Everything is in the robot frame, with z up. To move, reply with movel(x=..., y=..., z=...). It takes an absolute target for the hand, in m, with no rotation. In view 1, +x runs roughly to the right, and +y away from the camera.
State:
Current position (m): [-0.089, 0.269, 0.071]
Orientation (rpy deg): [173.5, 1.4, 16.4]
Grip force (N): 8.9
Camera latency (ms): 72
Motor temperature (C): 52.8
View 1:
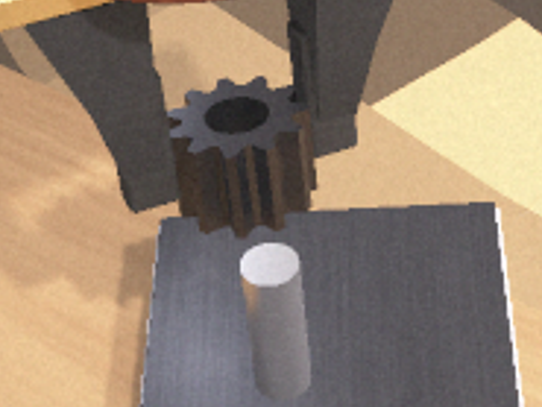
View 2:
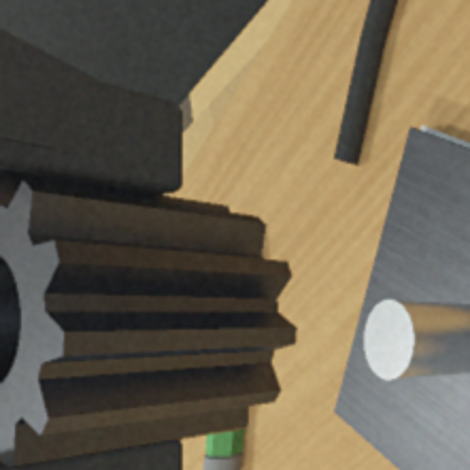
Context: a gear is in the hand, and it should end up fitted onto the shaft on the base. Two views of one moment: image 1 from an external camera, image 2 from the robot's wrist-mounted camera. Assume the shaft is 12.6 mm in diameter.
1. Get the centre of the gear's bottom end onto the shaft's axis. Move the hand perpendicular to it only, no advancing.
movel(x=-0.086, y=0.270, z=0.071)
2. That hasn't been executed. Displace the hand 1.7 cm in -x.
movel(x=-0.106, y=0.269, z=0.071)
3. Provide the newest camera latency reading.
72 ms
